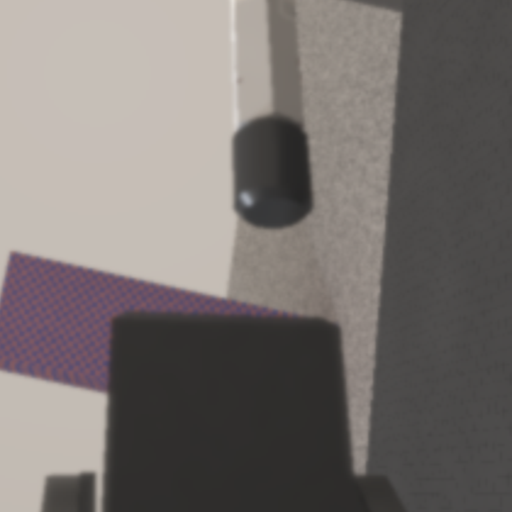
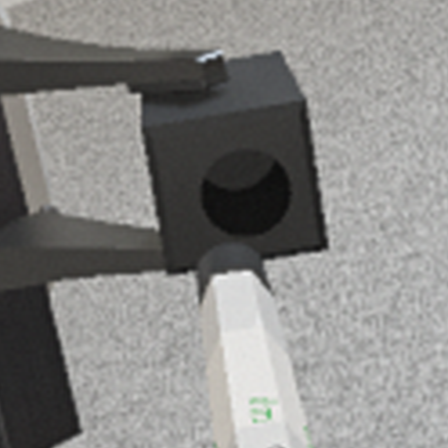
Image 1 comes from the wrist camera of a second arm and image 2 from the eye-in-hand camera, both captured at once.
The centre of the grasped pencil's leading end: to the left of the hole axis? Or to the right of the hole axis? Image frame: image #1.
right
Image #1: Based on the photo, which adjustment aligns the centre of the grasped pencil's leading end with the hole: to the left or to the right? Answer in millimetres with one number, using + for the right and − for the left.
-6.3
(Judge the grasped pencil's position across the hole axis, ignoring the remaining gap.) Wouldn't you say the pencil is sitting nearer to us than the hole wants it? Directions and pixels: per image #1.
Yes
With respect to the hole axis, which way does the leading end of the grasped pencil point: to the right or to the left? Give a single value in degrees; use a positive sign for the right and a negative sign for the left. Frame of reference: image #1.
0
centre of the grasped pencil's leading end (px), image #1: (273, 214)
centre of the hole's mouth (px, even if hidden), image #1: (222, 357)
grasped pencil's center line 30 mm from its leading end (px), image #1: (263, 18)
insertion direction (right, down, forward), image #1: [-0.06, 0.79, -0.60]
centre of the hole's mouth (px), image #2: (246, 193)
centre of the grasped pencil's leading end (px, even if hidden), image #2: (230, 274)
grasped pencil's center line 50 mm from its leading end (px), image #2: (261, 438)
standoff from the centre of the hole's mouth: 15.9 mm
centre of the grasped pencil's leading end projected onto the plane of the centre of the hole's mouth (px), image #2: (224, 238)
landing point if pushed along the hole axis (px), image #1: (280, 345)
